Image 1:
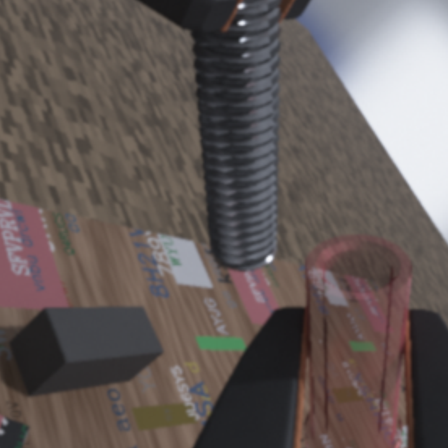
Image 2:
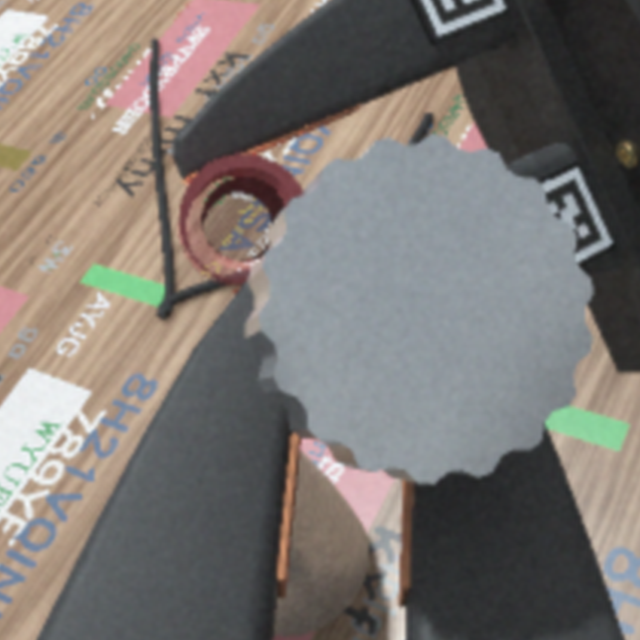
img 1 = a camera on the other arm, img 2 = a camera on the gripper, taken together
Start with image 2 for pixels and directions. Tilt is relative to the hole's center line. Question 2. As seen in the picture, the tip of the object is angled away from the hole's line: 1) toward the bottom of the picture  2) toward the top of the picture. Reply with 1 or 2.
1

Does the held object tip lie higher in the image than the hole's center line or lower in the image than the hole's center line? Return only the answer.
Lower

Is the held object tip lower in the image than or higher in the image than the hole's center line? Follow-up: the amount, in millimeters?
19.8 mm lower

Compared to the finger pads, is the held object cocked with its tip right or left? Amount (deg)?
12° left

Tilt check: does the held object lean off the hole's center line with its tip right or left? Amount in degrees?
5° left

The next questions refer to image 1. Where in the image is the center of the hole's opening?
[358, 264]

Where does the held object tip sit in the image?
[243, 249]

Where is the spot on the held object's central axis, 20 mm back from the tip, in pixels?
[240, 159]

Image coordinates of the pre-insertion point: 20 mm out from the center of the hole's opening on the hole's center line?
[361, 165]

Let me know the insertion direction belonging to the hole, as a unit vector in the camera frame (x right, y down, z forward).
[-0.03, 0.80, 0.59]

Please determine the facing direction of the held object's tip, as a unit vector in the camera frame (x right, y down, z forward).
[-0.11, 0.71, 0.69]

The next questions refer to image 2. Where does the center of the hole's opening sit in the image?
[244, 218]

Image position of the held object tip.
[290, 353]

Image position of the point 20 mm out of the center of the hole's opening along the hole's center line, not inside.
[249, 212]

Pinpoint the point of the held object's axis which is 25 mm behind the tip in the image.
[322, 342]

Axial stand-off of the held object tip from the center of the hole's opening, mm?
1.0 mm

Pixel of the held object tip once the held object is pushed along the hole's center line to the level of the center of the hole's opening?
[290, 352]

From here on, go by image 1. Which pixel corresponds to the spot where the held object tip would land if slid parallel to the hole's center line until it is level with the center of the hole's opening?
[244, 254]
